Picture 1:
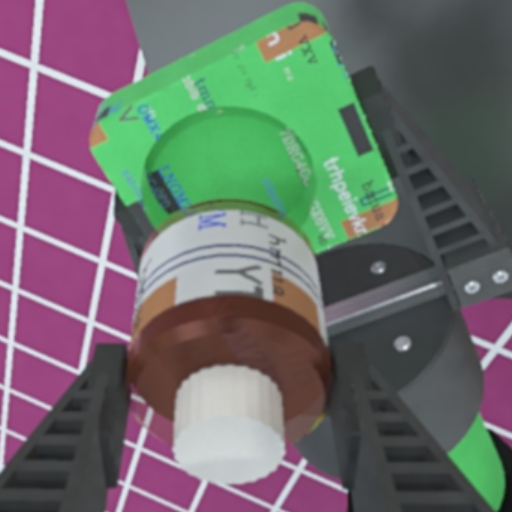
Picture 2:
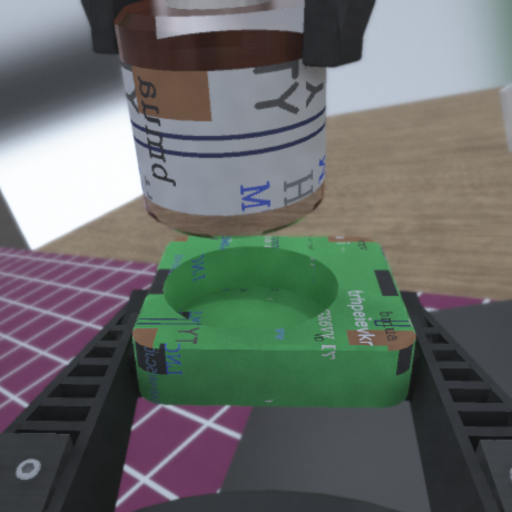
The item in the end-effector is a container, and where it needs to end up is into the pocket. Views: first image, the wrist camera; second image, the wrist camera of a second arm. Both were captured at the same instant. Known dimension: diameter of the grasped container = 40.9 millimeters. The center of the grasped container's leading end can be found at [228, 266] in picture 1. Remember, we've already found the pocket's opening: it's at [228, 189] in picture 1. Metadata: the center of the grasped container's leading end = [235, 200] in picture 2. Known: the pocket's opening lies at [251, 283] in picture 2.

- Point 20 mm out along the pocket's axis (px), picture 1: [228, 230]
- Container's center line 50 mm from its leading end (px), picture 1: [228, 435]
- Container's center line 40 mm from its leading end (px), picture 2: [220, 11]
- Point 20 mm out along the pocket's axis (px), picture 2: [249, 210]
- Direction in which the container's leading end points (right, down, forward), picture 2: [0.05, 0.85, 0.52]
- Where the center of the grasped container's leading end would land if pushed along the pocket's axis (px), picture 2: [237, 294]
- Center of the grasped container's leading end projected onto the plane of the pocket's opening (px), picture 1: [227, 213]

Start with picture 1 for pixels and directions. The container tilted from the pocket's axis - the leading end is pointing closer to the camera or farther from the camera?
Closer

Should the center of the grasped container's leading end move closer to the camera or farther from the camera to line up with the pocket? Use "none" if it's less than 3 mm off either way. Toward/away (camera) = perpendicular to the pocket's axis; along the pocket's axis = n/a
Closer

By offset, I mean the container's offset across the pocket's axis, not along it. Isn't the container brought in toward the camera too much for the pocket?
No
